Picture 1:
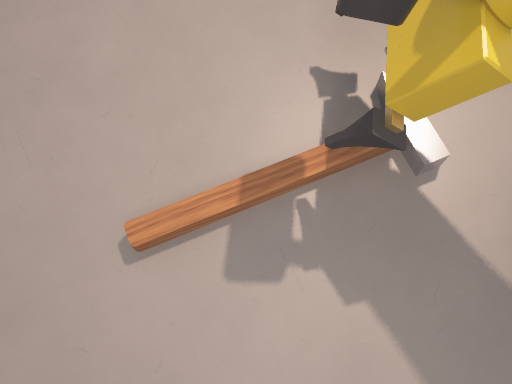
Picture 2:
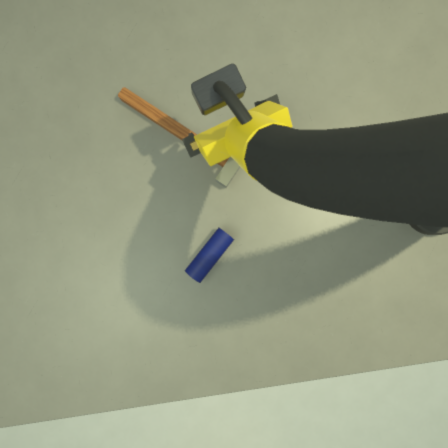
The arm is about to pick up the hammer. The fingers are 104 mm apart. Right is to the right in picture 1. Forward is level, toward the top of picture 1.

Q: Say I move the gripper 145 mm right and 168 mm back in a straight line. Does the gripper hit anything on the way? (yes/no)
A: no
